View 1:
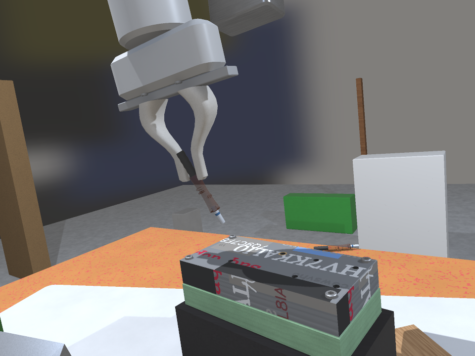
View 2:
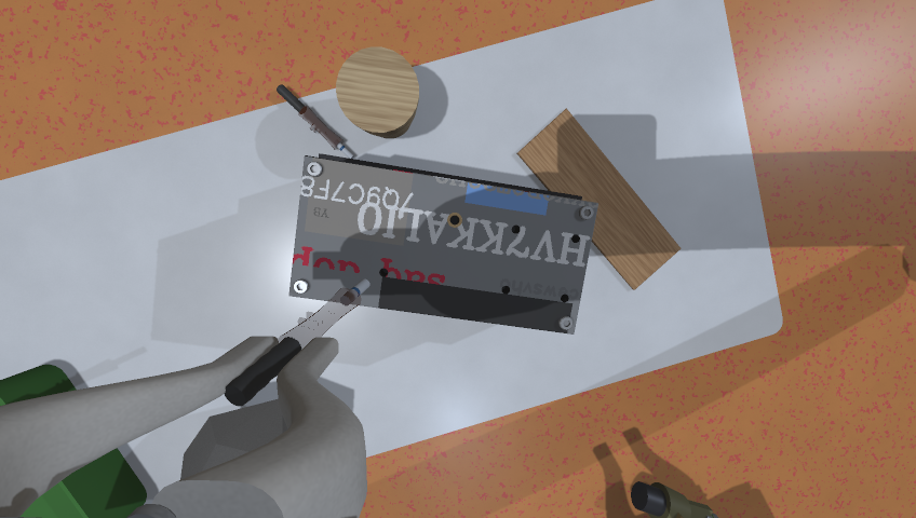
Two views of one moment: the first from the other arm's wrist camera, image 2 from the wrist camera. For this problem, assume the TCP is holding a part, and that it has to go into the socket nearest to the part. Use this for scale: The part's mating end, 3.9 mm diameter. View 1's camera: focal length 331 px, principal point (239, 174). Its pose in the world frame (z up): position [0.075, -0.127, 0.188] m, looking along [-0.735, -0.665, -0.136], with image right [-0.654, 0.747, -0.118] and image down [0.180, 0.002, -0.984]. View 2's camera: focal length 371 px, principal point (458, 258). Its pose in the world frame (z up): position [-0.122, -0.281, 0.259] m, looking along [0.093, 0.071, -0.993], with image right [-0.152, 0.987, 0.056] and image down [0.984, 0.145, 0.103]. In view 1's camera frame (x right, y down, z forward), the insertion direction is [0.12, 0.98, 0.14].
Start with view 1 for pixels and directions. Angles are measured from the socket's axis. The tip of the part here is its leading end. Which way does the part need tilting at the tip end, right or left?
Left
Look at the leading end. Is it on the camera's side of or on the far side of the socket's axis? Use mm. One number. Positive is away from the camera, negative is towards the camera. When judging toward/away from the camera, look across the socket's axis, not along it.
2
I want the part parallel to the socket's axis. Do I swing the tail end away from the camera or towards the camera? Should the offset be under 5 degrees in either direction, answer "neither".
neither
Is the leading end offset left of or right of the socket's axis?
Left
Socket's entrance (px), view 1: (230, 260)
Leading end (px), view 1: (223, 222)
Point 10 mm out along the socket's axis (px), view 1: (229, 248)
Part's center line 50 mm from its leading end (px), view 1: (188, 166)
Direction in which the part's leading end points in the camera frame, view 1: [0.50, 0.85, 0.17]
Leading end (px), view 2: (365, 283)
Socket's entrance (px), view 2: (383, 272)
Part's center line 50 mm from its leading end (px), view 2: (273, 362)
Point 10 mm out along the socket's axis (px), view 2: (380, 275)
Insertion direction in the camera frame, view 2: [-0.06, -0.10, 0.99]
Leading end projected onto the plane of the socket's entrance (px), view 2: (378, 272)
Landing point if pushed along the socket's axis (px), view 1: (227, 260)
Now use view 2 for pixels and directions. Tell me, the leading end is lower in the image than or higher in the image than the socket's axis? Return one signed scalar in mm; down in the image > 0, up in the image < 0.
0
